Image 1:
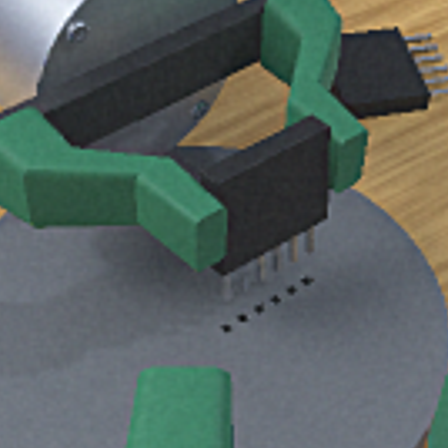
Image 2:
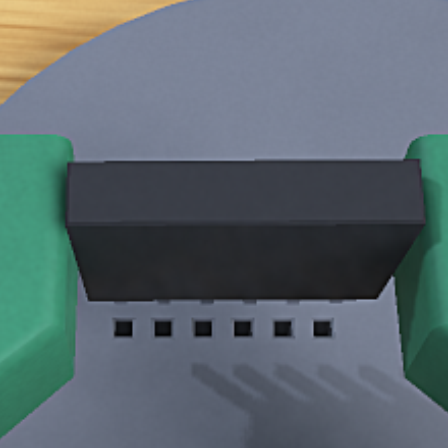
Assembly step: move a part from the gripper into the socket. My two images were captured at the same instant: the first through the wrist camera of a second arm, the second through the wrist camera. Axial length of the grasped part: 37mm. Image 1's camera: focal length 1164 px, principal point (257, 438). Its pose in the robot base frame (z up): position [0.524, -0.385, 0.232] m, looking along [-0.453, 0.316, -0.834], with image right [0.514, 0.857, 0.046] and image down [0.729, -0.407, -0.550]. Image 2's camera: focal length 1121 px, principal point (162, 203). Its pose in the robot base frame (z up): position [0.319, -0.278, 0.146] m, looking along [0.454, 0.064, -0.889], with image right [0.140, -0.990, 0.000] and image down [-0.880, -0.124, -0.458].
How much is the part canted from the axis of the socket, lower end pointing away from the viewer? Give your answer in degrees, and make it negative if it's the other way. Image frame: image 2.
8
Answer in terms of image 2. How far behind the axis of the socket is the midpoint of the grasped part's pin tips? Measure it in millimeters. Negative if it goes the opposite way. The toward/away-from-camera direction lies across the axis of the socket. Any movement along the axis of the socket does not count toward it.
-0.3
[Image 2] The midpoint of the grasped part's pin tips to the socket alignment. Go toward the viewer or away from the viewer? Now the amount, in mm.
0.3 mm away
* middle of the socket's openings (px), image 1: (267, 303)
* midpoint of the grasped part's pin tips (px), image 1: (269, 274)
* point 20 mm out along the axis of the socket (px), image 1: (272, 248)
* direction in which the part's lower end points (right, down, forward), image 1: [0.03, 0.64, 0.77]
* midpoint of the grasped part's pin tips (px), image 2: (228, 298)
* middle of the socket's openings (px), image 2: (223, 327)
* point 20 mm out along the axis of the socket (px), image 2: (231, 263)
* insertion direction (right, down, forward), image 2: [0.00, 0.46, 0.89]
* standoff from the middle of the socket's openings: 10.6 mm
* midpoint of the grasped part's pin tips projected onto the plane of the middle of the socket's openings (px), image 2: (223, 329)
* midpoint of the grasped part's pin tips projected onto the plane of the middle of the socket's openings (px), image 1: (266, 302)
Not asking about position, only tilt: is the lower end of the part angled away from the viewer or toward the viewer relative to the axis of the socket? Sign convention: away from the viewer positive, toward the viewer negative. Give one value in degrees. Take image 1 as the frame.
-6
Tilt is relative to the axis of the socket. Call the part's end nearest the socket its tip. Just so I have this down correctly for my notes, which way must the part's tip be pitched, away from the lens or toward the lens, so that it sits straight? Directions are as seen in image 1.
Away
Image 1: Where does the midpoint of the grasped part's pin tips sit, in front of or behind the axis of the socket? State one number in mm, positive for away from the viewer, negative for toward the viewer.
0.2
